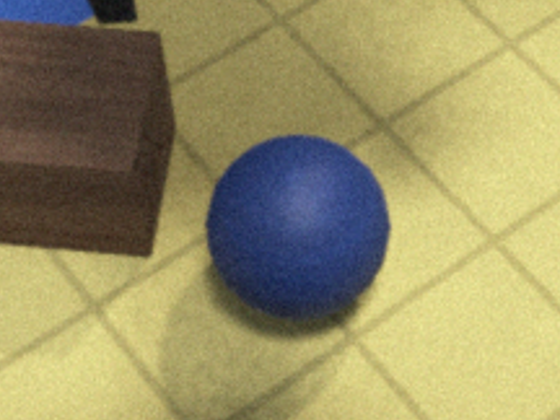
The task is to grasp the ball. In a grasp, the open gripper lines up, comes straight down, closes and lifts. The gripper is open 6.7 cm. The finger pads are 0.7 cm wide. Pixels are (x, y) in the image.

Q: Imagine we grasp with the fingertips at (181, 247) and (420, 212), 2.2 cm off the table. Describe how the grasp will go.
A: It's held firmly, and lifts cleanly.
